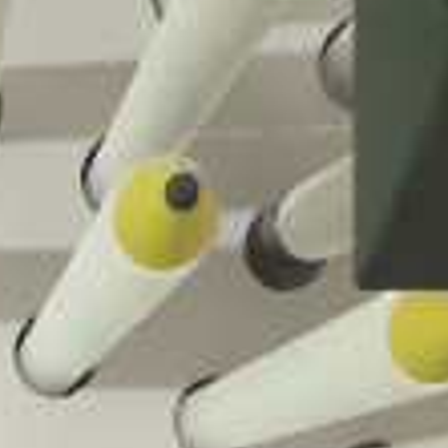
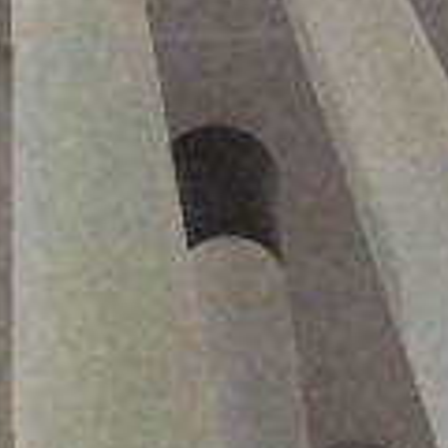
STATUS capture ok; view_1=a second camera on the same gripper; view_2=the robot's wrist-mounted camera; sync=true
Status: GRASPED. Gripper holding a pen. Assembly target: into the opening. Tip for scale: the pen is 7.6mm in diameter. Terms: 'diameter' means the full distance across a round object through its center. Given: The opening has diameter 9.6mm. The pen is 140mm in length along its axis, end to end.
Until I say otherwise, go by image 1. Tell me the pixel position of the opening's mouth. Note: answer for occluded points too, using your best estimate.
(286, 245)
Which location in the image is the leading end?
(292, 230)
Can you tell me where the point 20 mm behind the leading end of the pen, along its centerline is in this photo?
(323, 216)
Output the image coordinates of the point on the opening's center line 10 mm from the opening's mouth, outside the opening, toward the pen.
(304, 231)
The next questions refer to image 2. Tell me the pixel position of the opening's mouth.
(214, 186)
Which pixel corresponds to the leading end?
(218, 190)
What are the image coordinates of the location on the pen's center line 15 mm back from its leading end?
(229, 294)
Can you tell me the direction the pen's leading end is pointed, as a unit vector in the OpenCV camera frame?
[0.05, -0.34, 0.94]
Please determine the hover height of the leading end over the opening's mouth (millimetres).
3.3
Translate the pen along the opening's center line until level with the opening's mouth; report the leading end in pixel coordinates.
(214, 172)
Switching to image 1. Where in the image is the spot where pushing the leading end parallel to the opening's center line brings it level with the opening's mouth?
(287, 235)
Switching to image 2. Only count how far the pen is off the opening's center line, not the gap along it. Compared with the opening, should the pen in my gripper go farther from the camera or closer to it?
It should go farther from the camera.
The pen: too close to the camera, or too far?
Too close
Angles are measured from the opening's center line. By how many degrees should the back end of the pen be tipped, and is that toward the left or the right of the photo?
3°, toward the right.
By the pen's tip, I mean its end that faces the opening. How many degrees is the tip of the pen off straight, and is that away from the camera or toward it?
4°, toward the camera
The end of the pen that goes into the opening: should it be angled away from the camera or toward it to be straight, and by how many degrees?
Away from the camera, 4°
